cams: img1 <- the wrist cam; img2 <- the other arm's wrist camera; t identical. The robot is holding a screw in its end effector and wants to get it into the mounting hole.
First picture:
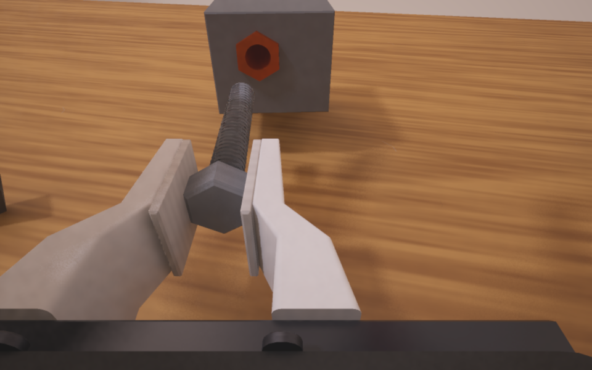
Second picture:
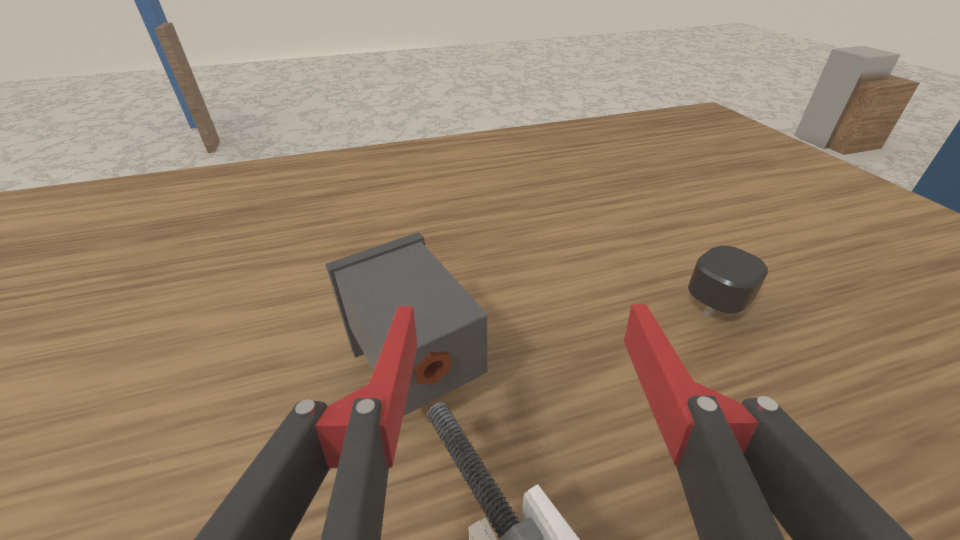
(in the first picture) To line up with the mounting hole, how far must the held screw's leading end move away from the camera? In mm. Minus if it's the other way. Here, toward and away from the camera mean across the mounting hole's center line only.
-11.3
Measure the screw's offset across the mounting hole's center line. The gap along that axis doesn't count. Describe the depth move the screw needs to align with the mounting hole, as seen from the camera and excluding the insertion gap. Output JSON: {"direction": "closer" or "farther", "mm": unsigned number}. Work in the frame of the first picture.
{"direction": "closer", "mm": 11.3}
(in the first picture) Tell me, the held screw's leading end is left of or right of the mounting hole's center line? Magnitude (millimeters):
left, 3.6 mm
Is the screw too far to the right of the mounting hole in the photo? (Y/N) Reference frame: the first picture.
N
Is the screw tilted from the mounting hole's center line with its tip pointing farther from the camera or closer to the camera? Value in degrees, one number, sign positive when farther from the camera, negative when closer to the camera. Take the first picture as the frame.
-1
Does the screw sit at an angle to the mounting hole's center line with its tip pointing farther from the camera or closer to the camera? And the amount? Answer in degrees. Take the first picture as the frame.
closer, 1°
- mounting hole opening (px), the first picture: (258, 57)
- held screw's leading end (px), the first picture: (242, 93)
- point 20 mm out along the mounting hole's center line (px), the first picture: (255, 74)
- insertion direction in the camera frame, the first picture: [-0.05, -0.61, 0.79]
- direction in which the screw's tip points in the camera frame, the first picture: [-0.04, -0.63, 0.78]
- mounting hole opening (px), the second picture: (433, 369)
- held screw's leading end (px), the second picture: (436, 409)
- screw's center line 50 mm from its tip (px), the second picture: (498, 510)
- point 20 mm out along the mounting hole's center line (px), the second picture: (455, 401)
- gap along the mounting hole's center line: 12.9 mm
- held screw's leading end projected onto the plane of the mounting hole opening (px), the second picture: (423, 389)
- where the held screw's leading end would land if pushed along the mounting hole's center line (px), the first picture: (244, 82)
